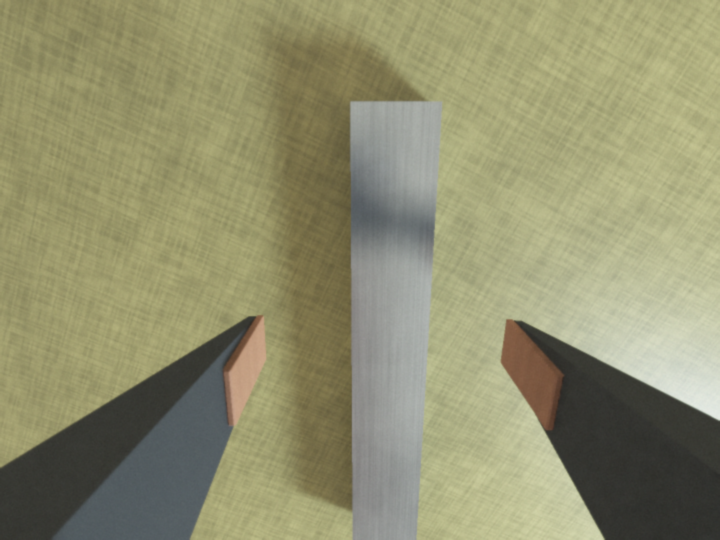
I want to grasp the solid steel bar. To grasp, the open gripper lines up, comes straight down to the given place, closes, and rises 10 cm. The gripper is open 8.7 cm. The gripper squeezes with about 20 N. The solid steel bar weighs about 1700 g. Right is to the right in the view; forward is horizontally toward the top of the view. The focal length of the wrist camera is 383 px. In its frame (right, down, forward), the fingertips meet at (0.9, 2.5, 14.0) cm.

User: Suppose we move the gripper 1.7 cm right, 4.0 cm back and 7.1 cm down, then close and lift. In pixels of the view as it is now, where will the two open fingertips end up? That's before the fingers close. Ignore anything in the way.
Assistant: (328, 344) and (479, 346)

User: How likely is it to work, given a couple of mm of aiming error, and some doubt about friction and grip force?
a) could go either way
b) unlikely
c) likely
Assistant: a
